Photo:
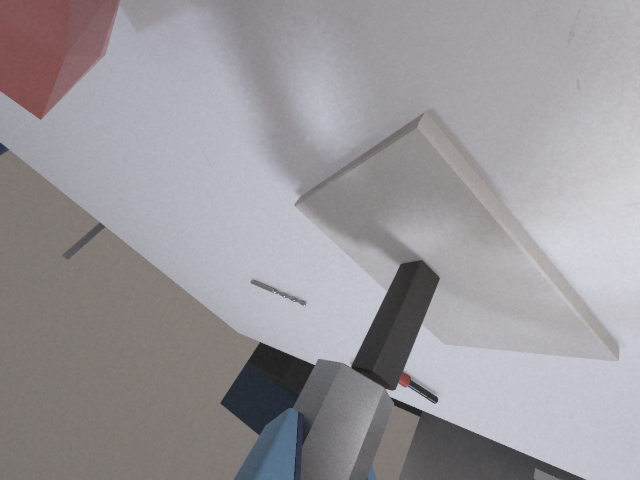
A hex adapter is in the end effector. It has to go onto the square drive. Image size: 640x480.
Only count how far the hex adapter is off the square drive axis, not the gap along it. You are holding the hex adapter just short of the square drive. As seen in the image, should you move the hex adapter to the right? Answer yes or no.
Yes
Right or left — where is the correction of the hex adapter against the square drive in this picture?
Right
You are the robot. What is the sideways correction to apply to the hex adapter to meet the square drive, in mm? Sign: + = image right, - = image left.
+5 mm
